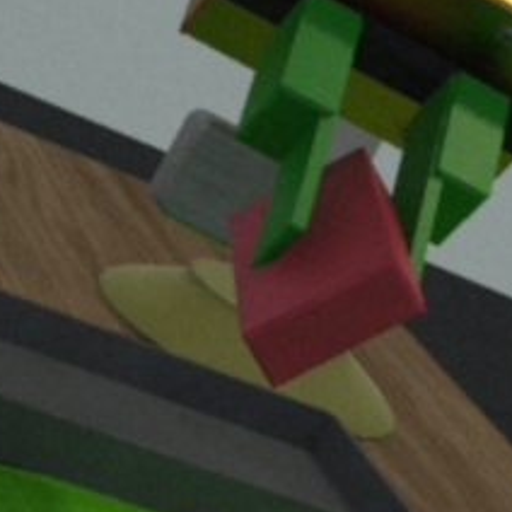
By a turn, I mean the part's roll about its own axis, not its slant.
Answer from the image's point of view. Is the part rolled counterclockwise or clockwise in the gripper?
clockwise
